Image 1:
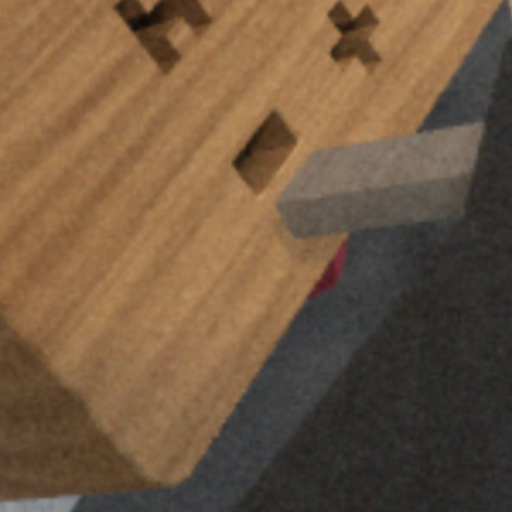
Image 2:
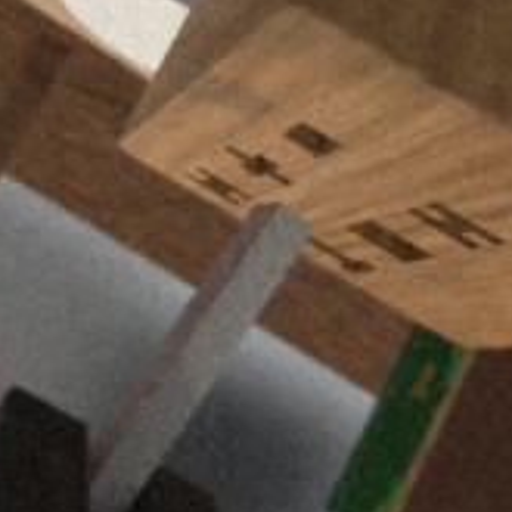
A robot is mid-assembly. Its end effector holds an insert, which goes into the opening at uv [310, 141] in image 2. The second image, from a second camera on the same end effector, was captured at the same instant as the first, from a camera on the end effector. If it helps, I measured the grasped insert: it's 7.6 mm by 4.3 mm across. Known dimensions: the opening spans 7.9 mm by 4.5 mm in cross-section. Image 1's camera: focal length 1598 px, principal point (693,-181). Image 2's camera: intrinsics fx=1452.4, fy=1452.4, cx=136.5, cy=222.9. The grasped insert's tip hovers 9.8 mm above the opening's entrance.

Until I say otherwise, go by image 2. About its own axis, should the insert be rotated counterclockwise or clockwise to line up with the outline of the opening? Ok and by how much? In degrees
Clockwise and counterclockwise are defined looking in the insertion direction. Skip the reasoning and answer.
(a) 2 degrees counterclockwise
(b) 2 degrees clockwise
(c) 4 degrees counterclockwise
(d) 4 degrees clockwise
c
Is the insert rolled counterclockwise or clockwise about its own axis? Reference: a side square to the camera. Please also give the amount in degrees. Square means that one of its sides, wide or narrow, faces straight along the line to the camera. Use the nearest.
clockwise, 15 degrees
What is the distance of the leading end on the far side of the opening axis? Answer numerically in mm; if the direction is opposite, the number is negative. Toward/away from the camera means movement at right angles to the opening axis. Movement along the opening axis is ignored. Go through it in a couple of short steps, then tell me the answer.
Image 2: leading end at (284,215), opening at (310,141)
Image 1: leading end at (304,194), opening at (268,152)
Let g be the gap along the axis, d the offset away from image 2's camera, and s the offset to the right in image 2
s ≈ 1.1 mm
In image 2 it looks 7.3 mm out along the axis: 0.96 g + 0.29 d = 7.3
In image 1 it looks 4.4 mm across the axis (down is positive): -0.71 d - 0.7 s = 4.4
Solving: g = 9.8 mm, d = -7.3 mm
Answer: -7.3
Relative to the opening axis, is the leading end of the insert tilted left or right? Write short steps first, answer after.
Leading end at (284,215)
30 mm back along its center line: (103,485)
If it were straight, that would be at (135,504)
The difference has a component of 37.1 px left
At about 11.11 px/mm, that's 37.1 / 11.11 = 3.3 mm
Its rear end leans asin(3.3 / 30) = 6° that way, so its leading end points right
Answer: right
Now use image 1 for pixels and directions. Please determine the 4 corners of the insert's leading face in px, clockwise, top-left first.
(314,149), (334,186), (294,240), (273,202)
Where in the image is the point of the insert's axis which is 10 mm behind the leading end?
(395,180)
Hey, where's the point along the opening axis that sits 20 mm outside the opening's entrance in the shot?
(422,116)
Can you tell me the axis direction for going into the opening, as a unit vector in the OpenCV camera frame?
[-0.83, 0.26, 0.49]
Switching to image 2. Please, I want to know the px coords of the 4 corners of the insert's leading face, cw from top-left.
(254,203), (280,201), (316,228), (288,229)
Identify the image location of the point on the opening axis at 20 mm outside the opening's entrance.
(218,316)
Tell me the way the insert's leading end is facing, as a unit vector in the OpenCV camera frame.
[0.56, -0.82, 0.14]
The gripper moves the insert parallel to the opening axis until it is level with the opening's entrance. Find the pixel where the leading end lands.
(330,126)
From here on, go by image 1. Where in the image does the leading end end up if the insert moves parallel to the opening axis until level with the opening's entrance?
(229,210)
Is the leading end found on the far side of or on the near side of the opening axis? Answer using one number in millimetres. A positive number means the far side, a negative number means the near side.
-5.9
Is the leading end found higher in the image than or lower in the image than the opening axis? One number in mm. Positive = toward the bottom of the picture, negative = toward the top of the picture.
4.5
